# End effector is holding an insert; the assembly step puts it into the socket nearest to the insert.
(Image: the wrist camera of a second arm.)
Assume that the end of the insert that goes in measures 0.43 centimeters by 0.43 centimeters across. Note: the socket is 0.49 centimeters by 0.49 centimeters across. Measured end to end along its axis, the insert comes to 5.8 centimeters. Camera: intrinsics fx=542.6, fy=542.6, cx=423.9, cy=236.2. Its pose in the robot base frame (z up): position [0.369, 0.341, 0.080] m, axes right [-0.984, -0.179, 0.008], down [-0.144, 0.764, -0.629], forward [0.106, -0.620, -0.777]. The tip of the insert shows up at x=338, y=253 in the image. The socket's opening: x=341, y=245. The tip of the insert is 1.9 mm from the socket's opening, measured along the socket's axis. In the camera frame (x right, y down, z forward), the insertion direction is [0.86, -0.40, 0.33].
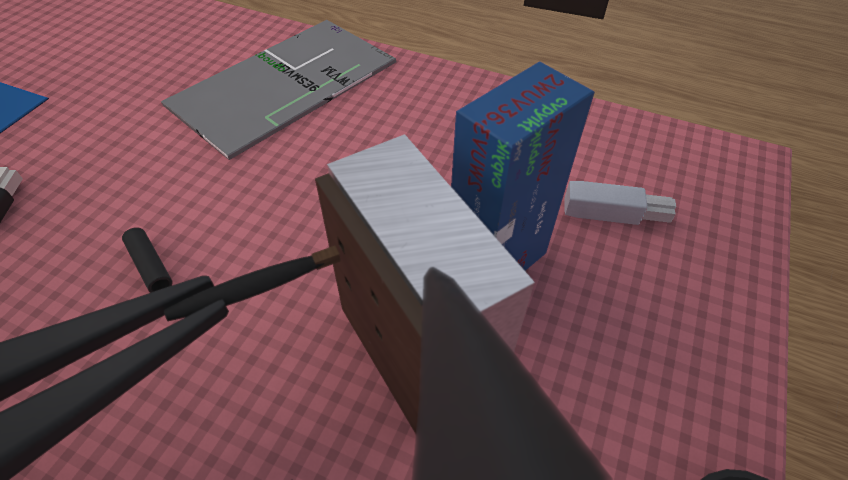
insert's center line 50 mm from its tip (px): x=191, y=306
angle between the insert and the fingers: 10°
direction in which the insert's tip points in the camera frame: [0.90, -0.33, 0.28]
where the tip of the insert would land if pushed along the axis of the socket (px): x=342, y=251
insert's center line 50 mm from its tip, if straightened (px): x=195, y=317

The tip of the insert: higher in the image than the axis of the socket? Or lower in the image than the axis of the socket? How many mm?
lower, 2 mm

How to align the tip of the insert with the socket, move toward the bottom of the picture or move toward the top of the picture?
up

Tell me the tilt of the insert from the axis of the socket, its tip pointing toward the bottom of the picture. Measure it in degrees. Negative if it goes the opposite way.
+4

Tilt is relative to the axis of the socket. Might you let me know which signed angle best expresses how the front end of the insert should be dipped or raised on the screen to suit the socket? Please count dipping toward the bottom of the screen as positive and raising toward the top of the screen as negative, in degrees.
-4°

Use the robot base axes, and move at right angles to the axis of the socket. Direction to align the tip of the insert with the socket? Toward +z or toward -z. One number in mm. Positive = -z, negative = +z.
-2

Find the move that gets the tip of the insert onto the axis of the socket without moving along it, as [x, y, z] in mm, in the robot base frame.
[0.6, -0.7, 2.2]

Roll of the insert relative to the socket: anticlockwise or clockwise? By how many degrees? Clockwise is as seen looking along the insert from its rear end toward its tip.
Hard to tell from this view: somewhere between 19° clockwise and 20° anticlockwise. I'd look again from closer, or from another side.

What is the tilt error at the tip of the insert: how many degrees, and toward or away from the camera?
3° toward the camera

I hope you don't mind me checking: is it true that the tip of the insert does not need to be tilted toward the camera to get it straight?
Yes

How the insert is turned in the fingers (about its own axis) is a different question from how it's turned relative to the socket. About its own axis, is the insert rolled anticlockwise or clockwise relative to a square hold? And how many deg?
Can't tell exactly from this view: somewhere between 34° clockwise and 4° anticlockwise. I'd look again from closer, or from another side.

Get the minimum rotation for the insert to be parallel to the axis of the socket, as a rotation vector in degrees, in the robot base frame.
[0, 0, 5]

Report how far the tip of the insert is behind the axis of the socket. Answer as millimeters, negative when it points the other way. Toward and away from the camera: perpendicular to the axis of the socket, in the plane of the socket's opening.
+1
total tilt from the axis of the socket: 5°
